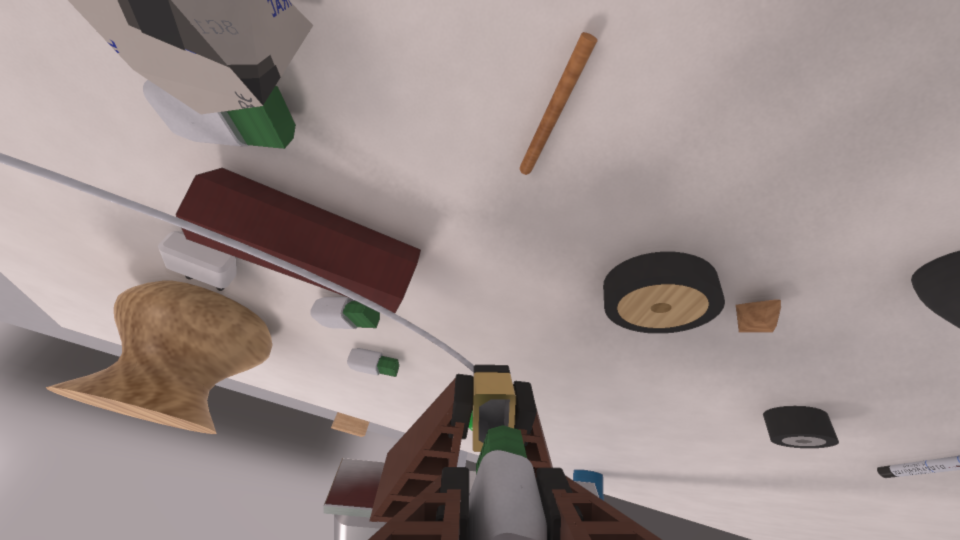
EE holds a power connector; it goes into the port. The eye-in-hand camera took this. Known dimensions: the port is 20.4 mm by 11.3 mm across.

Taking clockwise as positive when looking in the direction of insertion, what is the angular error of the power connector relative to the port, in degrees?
16.8°
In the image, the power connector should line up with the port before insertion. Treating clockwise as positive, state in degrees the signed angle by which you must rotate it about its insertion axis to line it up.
-16.8°
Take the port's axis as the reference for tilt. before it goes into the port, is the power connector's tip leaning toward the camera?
no
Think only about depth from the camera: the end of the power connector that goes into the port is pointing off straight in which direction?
Away from the camera
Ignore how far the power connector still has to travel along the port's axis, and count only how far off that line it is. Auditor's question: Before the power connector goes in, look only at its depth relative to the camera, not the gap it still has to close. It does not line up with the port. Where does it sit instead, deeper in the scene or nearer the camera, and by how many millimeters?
Deeper in the scene, 2 mm
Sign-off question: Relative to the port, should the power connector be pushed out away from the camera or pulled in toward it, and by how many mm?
In toward the camera, 2 mm
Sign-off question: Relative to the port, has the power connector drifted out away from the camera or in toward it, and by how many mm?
Out away from the camera, 2 mm
